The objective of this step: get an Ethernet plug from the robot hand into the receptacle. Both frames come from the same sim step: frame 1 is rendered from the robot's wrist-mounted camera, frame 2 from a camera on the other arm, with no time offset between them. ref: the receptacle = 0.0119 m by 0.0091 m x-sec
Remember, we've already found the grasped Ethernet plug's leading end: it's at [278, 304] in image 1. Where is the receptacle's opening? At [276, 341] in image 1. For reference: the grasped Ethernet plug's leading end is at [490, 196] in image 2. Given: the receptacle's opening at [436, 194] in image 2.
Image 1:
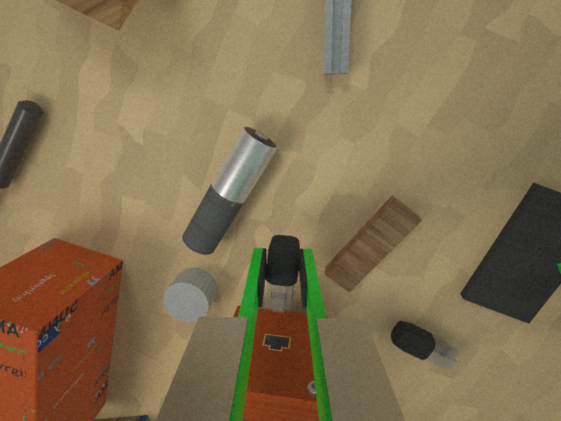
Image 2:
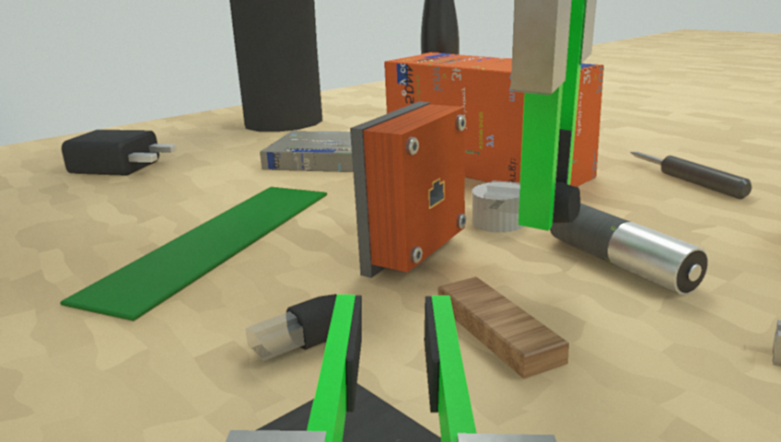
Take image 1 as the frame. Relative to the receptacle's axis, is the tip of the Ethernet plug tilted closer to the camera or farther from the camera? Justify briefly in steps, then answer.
If it were straight, the Ethernet plug would be seen about 54° from end-on
It's seen about 50° from end-on
Its back end leans 54 - 50 = 4° closer to the camera, so its tip points farther from the camera
Answer: Farther

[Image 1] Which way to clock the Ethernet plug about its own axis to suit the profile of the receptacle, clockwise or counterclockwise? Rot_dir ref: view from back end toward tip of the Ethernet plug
Clockwise

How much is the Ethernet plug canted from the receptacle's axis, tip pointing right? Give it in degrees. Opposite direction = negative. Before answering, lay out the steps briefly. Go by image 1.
Tip at [278, 304]
30 mm back along its center line: [284, 247]
If it were straight, that would be at [281, 245]
The difference has a component of 3.3 px right
At about 2.35 px/mm, that's 3.3 / 2.35 = 1.4 mm
Its back end leans asin(1.4 / 30) = 3° that way, so its tip points left
Answer: -3

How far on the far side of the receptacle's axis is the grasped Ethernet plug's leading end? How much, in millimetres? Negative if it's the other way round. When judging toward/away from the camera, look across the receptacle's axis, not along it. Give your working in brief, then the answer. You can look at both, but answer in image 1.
Image 1: tip at [278, 304], receptacle at [276, 341]
Image 2: tip at [490, 196], receptacle at [436, 194]
Let g be the gap along the axis, d the offset away from image 1's camera, and s the offset to the right in image 1
s ≈ -0.5 mm
In image 1 it looks 15.8 mm out along the axis: 0.75 g + 0.66 d = 15.8
In image 2 it looks -2.6 mm across the axis (down is positive): 0.89 d + 0.45 s = -2.6
Solving: g = 23.4 mm, d = -2.7 mm
Answer: -2.7
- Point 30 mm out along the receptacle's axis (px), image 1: [280, 288]
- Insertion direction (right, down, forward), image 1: [-0.05, 0.94, 0.34]
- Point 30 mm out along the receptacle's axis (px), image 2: [506, 205]
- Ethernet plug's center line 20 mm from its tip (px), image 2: [539, 201]
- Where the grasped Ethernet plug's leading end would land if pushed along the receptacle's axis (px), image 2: [436, 188]
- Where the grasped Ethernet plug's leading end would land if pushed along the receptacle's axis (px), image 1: [275, 345]
